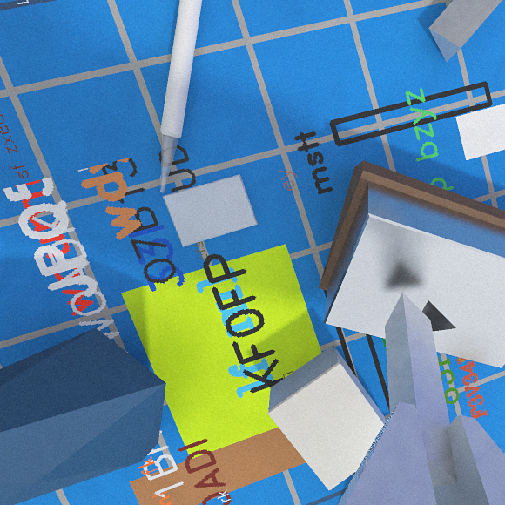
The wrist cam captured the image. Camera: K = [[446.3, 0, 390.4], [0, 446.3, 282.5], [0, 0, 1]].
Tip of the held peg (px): (405, 313)
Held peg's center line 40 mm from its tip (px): (418, 413)
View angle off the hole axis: 44 deg

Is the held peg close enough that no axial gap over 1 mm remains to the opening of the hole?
No
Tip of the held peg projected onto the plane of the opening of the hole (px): (404, 295)
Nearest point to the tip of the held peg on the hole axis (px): (433, 339)

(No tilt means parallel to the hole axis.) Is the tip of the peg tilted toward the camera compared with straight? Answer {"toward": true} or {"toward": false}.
{"toward": false}

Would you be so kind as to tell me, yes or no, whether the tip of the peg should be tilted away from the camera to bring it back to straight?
No

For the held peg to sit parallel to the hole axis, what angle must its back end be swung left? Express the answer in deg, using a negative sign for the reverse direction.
1

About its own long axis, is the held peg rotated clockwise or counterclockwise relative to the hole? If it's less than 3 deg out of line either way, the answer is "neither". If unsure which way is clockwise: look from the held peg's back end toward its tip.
neither

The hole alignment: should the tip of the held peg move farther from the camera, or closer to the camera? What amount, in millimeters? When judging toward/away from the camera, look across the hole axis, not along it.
Farther, 13.9 mm
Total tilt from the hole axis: 2 deg
